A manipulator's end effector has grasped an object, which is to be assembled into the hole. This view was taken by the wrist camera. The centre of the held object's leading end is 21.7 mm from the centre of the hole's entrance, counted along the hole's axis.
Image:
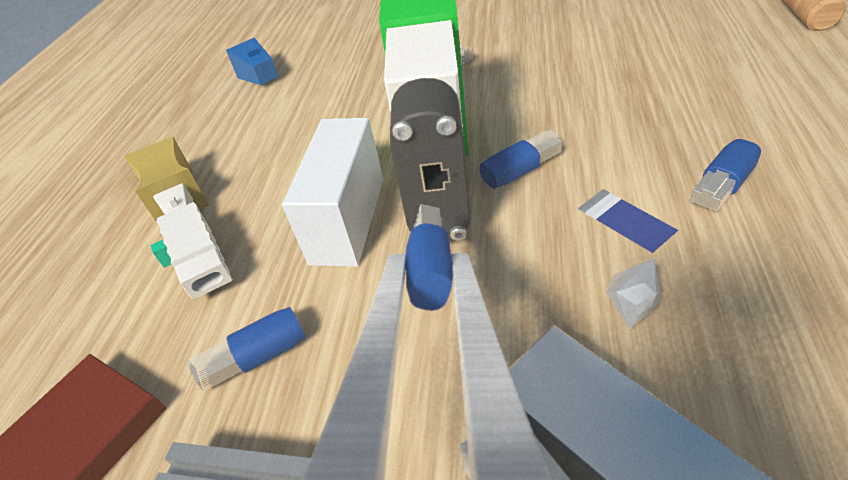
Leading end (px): x=425, y=220
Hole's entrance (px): x=432, y=177
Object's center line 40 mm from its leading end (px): x=430, y=290
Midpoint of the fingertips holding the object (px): x=428, y=258
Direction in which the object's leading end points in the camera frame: [-0.04, -0.54, 0.84]
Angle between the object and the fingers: 12°
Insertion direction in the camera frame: [-0.03, -0.73, 0.69]
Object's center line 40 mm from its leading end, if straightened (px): x=429, y=315
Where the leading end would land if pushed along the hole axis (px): x=424, y=179
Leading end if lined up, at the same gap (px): x=434, y=218

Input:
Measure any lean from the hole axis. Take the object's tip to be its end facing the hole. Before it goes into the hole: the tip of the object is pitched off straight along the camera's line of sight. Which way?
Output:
Away from the lens

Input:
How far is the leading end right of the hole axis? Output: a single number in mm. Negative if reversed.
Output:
-3

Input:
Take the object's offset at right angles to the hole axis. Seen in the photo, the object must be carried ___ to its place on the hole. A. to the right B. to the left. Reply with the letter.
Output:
A

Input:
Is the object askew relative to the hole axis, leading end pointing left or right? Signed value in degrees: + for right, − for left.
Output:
-1

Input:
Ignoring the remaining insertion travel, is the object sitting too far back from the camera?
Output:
Yes.

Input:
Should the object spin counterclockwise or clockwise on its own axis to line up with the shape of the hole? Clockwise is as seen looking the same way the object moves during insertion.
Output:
Counterclockwise
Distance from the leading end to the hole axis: 3 mm
